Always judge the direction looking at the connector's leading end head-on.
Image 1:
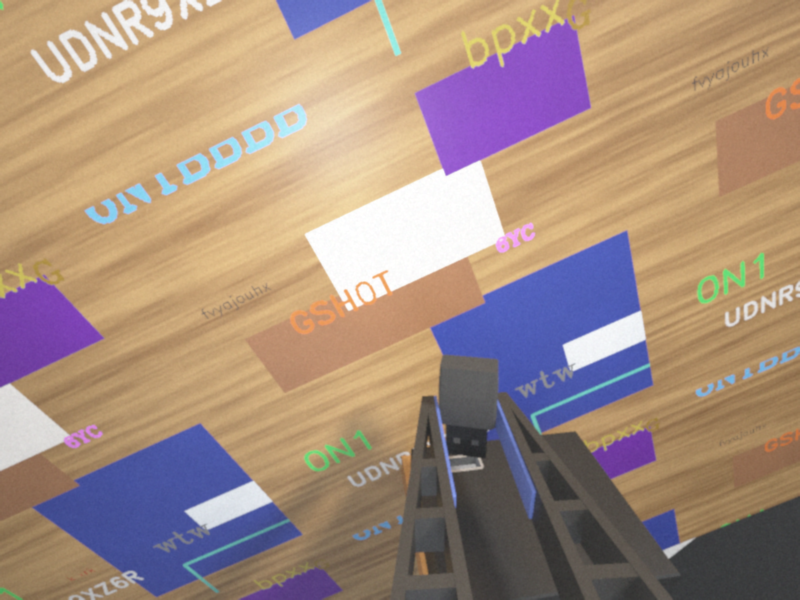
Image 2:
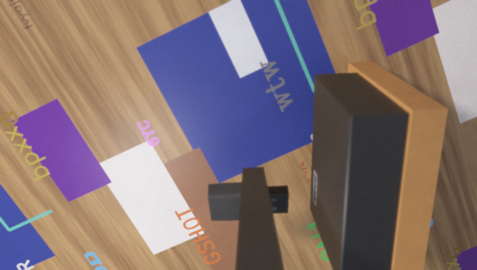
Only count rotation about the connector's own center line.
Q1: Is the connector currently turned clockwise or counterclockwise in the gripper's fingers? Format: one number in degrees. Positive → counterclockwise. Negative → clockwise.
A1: 15
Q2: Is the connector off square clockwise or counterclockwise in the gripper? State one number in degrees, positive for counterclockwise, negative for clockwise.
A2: 15
